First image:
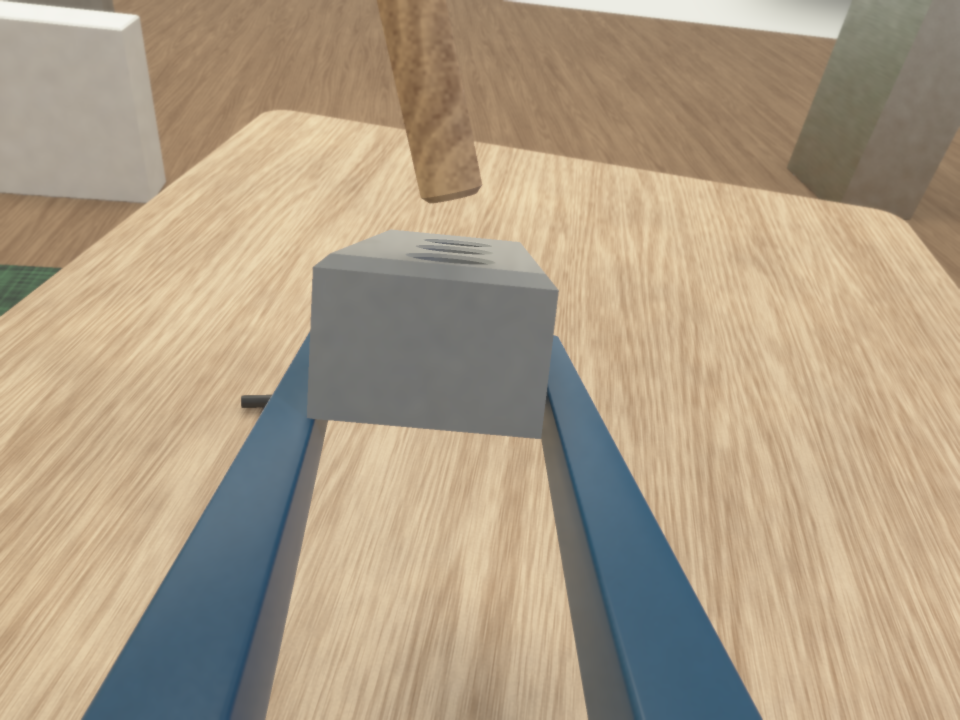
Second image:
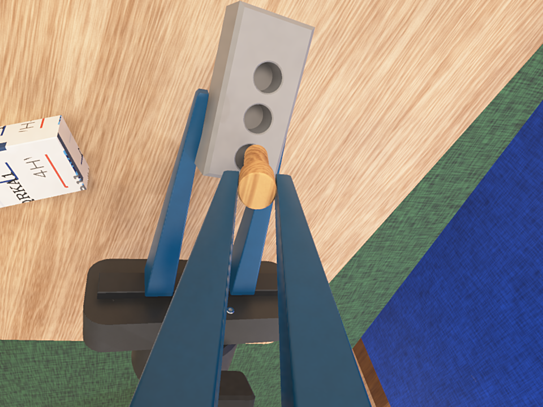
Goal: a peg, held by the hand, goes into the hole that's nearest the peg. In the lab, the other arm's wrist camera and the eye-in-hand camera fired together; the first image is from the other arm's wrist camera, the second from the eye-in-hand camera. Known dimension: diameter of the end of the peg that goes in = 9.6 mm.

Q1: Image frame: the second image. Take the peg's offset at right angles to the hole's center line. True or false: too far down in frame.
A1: False

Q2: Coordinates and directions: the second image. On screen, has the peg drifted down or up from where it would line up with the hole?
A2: Up

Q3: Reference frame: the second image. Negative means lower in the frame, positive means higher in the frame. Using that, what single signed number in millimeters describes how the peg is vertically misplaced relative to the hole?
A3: +3.4 mm

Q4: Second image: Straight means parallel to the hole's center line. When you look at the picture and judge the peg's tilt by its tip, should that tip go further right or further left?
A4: The tip should go further left.

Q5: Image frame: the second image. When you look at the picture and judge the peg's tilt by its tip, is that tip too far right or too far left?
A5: The tip is too far right.
